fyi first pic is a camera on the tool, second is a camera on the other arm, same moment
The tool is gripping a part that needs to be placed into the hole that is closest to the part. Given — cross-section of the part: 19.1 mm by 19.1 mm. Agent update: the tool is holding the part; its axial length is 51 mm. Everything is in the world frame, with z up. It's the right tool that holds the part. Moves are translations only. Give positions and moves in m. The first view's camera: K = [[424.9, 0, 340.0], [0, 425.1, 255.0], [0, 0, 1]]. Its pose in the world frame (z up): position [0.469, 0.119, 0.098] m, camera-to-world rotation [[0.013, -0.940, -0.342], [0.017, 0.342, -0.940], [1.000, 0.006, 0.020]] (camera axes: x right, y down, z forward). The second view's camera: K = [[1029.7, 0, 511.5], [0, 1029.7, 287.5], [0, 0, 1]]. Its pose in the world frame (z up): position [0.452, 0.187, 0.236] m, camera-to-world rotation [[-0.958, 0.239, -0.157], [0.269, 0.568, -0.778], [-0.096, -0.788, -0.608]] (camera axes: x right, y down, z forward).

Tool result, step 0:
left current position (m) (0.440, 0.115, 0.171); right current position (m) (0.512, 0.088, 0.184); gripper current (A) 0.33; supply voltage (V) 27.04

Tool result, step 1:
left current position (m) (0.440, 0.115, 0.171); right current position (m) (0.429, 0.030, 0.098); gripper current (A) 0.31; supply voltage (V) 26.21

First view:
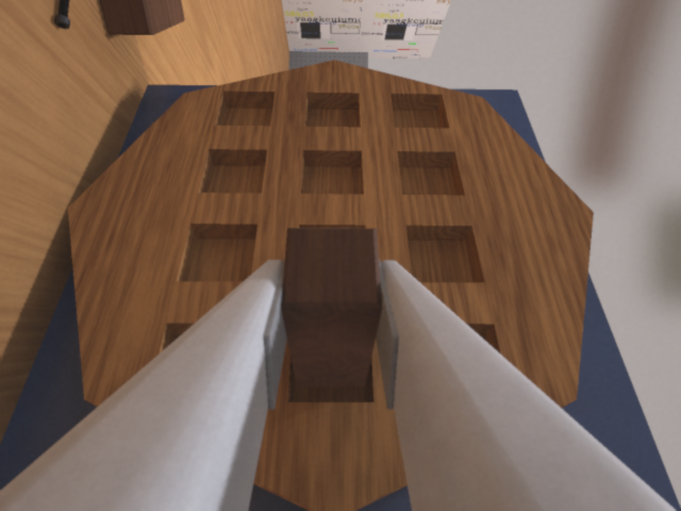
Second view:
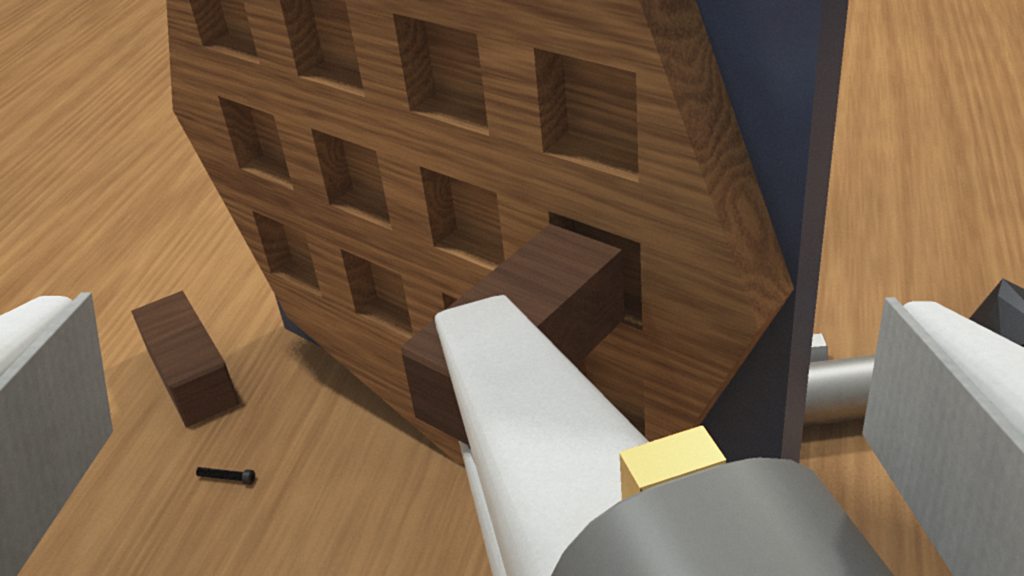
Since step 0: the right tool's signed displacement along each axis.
(-0.083, -0.058, -0.086)
